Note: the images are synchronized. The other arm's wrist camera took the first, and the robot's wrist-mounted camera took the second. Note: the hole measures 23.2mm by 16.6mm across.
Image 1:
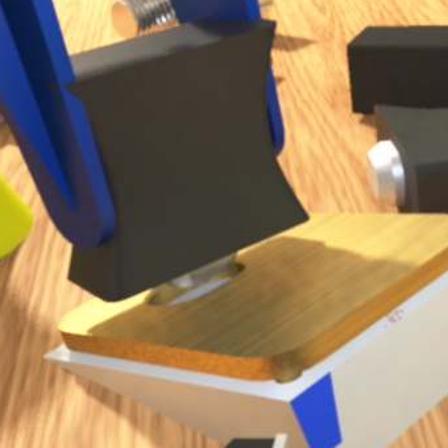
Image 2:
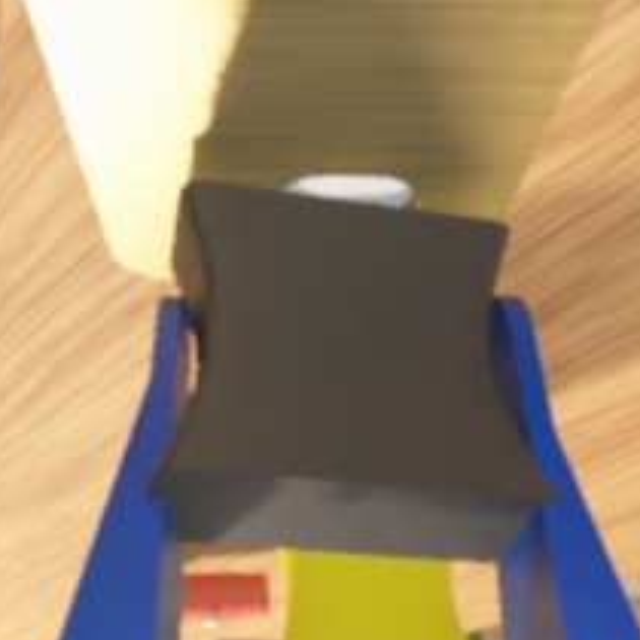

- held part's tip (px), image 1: x=198, y=272
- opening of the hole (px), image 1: x=196, y=280
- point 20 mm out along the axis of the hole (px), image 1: x=167, y=194
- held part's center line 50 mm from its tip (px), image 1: x=149, y=48
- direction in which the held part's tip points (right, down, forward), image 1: [0.12, 0.91, 0.39]
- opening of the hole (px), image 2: x=344, y=212
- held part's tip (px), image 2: x=333, y=221
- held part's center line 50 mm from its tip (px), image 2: x=348, y=518
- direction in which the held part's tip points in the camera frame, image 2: [0.00, -0.82, 0.57]
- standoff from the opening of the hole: 1.2 mm
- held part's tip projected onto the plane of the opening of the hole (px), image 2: x=333, y=214
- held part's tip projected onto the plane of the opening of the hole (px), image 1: x=199, y=277
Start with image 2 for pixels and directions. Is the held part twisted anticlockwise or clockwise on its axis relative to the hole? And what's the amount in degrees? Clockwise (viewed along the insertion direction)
clockwise, 10.8 deg
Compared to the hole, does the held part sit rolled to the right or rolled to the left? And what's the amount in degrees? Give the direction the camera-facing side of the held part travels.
right, 10.8 deg
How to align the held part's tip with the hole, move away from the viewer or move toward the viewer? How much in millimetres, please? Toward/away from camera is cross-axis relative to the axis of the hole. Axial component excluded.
toward, 0.6 mm
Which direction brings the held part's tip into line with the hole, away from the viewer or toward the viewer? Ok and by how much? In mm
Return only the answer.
toward, 0.6 mm
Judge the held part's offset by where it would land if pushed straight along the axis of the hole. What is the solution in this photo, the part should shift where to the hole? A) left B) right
B
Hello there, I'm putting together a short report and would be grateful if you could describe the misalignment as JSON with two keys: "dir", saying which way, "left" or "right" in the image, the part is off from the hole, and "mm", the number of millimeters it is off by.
{"dir": "left", "mm": 1.8}
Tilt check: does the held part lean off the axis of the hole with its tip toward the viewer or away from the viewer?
away
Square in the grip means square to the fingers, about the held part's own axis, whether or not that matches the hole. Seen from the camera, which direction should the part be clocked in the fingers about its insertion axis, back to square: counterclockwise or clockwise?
counterclockwise
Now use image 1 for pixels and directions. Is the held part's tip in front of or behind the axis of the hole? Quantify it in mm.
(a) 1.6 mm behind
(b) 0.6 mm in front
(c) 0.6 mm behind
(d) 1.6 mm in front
a
